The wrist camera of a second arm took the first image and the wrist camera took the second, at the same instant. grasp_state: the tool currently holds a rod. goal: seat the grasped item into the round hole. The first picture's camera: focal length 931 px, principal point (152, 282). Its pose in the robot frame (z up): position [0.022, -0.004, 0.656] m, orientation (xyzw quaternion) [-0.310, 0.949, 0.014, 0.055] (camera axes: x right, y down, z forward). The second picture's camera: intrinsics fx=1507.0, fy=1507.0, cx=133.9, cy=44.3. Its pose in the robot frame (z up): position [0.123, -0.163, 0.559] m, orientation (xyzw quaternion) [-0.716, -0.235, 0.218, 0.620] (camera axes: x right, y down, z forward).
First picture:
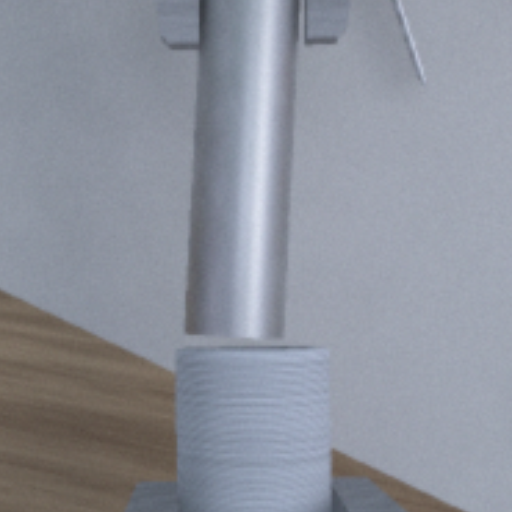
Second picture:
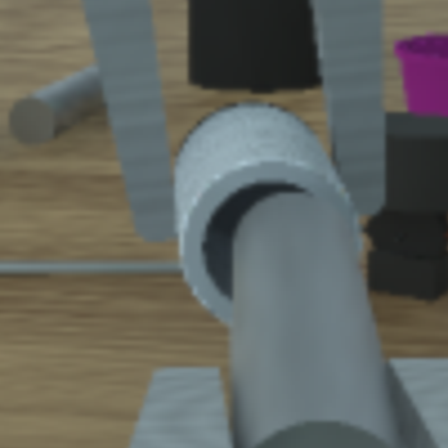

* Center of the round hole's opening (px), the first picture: (251, 348)
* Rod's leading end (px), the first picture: (233, 336)
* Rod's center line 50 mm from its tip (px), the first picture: (248, 32)
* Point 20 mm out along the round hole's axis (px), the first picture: (249, 225)
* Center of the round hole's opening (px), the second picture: (271, 247)
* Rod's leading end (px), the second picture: (293, 250)
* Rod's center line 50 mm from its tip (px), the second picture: (311, 401)
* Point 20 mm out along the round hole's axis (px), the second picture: (285, 296)
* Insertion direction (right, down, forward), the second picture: [0.00, -0.17, 0.99]
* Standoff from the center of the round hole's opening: 1.9 mm
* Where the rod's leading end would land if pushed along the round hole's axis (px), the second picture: (292, 246)
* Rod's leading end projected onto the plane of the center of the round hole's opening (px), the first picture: (233, 348)

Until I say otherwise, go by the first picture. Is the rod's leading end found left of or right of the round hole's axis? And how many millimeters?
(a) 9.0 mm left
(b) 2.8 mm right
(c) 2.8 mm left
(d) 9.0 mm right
c
